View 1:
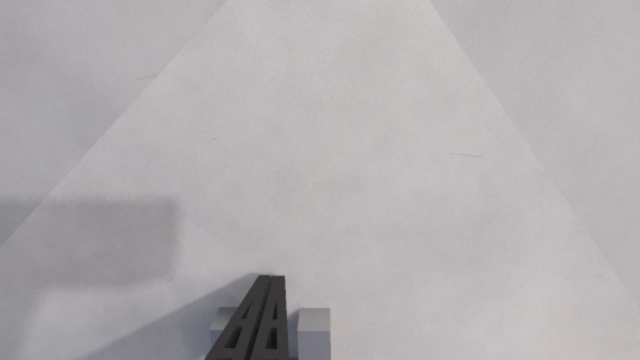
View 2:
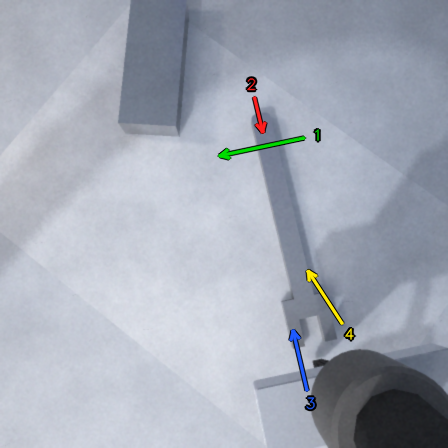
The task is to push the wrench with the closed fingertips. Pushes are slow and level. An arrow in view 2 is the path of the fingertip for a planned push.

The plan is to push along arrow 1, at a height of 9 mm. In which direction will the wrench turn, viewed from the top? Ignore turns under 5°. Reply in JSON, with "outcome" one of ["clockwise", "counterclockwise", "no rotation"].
{"outcome": "counterclockwise"}
